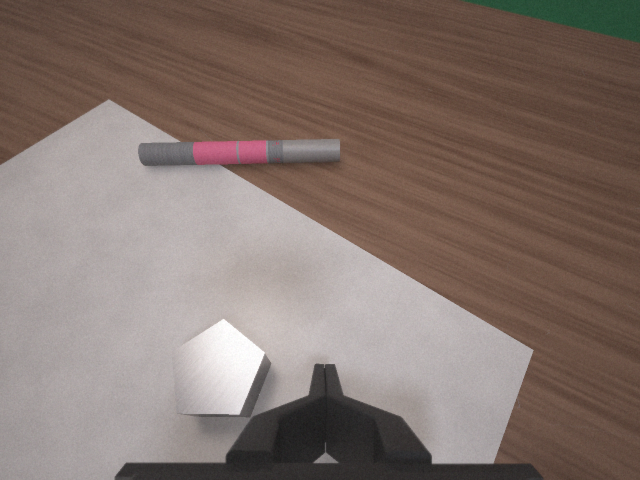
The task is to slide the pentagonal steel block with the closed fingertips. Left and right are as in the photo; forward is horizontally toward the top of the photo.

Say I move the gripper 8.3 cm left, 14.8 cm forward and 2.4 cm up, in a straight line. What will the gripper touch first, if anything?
Nothing
